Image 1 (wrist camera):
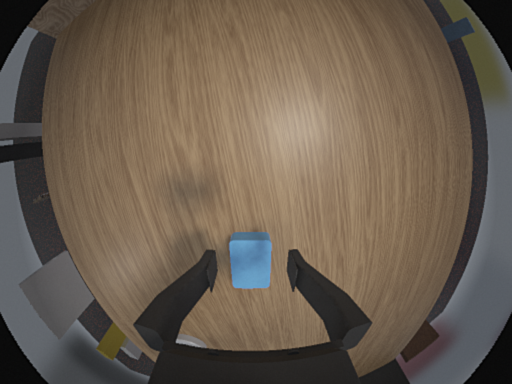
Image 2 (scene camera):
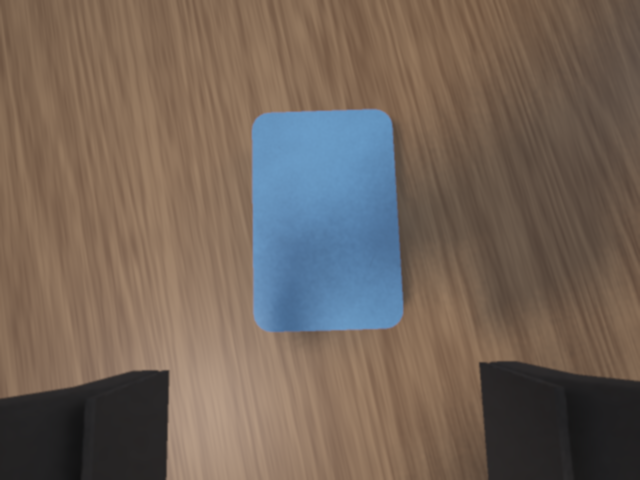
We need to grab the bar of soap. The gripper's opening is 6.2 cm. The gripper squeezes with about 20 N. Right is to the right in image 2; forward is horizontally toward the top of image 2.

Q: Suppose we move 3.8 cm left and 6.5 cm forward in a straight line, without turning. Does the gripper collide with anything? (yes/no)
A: no
